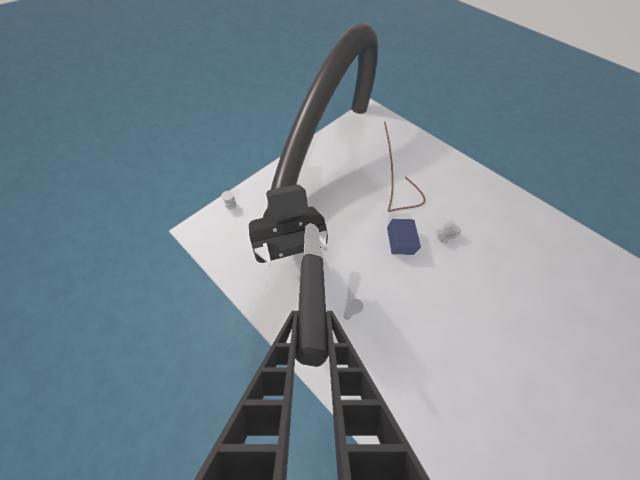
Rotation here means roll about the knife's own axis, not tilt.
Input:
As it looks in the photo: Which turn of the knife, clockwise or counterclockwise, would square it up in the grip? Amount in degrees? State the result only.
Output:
17° counterclockwise
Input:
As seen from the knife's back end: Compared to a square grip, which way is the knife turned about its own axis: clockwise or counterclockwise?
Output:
Clockwise
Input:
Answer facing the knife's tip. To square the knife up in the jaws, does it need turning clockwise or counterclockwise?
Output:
Clockwise
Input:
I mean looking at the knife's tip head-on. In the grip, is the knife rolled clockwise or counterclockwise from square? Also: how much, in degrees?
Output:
17° counterclockwise
